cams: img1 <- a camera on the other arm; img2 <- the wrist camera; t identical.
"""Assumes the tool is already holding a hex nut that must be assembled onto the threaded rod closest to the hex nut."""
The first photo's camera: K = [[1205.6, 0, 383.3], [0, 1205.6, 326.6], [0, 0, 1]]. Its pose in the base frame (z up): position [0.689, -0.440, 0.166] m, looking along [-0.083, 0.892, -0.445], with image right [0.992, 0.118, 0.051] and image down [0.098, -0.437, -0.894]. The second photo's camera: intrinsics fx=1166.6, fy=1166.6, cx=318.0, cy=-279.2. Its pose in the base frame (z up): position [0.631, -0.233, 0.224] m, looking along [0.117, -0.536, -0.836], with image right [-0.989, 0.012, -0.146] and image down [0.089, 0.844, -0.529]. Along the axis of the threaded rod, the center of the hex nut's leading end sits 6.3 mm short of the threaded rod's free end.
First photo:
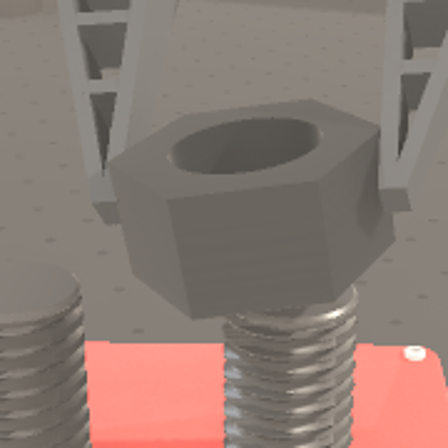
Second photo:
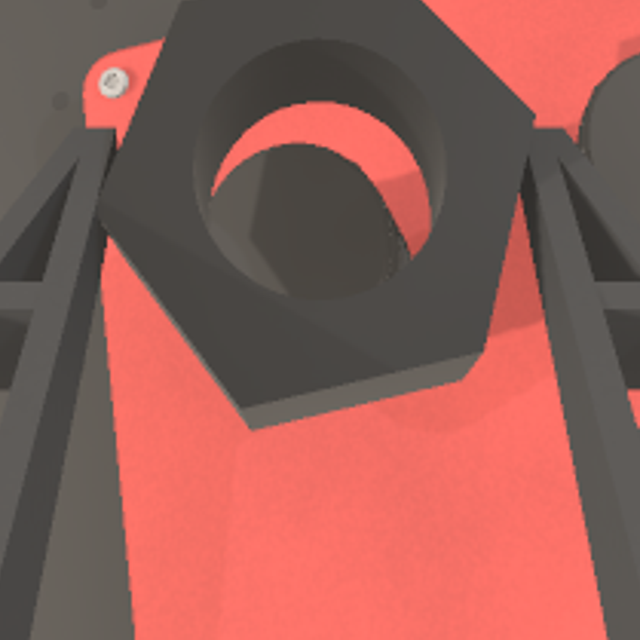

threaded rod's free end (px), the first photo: [290, 290]
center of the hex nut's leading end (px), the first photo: [264, 259]
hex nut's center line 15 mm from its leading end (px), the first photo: [250, 176]
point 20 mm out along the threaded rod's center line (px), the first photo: [292, 179]
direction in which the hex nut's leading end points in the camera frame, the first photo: [0.10, 0.87, 0.48]
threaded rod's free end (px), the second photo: [292, 244]
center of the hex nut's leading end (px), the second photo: [319, 212]
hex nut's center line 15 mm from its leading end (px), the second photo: [319, 176]
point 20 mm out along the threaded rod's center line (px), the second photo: [260, 213]
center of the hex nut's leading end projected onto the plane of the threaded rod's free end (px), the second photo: [327, 222]
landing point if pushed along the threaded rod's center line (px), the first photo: [264, 293]
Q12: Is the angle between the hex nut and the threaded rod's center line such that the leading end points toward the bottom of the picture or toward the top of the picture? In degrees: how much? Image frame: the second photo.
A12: 4° down
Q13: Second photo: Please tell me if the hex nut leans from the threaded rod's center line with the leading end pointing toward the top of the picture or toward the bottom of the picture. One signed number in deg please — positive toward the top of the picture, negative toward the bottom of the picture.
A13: -4
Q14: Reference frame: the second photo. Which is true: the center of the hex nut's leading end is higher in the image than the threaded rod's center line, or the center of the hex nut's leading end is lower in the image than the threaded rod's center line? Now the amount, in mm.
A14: 2.3 mm higher
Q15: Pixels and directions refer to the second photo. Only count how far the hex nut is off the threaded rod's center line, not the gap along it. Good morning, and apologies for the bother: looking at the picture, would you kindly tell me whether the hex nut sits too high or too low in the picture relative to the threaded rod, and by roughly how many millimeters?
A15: Too high, by 2.3 mm
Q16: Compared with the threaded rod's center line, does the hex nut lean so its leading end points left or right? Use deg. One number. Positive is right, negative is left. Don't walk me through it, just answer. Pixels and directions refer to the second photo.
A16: -8
